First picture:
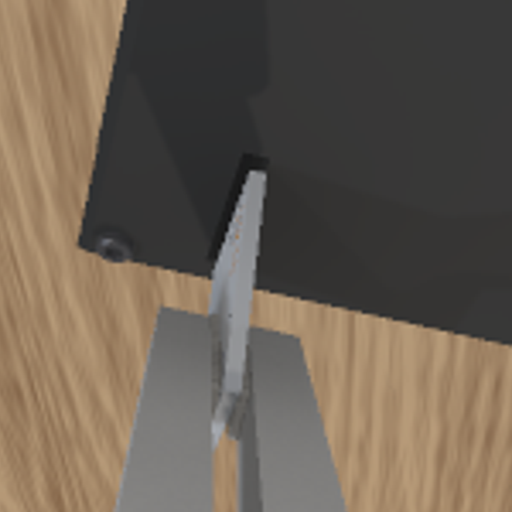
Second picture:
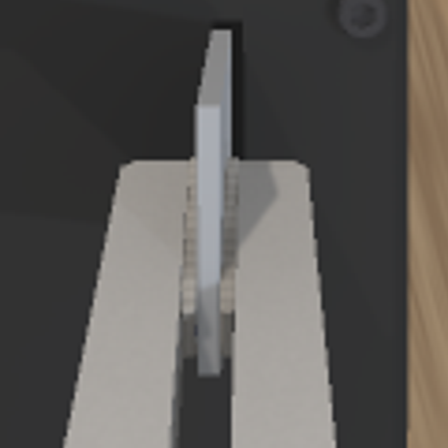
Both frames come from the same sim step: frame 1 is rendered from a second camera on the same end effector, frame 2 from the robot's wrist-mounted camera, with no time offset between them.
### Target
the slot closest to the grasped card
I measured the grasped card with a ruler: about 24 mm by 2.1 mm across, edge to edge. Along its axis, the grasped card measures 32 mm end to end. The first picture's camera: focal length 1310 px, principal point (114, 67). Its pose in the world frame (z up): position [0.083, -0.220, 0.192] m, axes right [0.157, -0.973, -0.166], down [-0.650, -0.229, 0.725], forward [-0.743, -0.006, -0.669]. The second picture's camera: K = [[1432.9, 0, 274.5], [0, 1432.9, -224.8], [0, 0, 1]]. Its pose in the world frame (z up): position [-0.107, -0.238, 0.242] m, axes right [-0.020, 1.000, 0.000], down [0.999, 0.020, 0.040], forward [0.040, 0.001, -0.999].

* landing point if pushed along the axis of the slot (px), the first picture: (240, 213)
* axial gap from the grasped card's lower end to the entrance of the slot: 1.7 mm
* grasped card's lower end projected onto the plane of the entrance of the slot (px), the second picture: (222, 132)
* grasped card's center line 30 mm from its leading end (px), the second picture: (209, 233)
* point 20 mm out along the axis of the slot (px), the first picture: (220, 338)
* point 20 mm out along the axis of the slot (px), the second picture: (220, 192)
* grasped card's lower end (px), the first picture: (239, 223)
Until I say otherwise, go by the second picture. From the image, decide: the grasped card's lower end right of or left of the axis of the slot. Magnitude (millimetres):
left, 0.5 mm
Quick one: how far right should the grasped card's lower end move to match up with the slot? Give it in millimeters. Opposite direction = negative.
+0.5
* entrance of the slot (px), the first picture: (236, 212)
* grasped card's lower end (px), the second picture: (221, 137)
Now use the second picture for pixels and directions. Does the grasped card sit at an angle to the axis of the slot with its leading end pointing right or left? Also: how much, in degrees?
0 degrees
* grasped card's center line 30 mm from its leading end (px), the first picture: (213, 423)
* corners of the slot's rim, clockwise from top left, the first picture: (243, 152), (270, 158), (230, 265), (205, 260)
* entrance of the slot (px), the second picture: (227, 133)
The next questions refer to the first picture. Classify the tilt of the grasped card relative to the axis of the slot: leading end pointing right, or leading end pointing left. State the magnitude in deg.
0 degrees
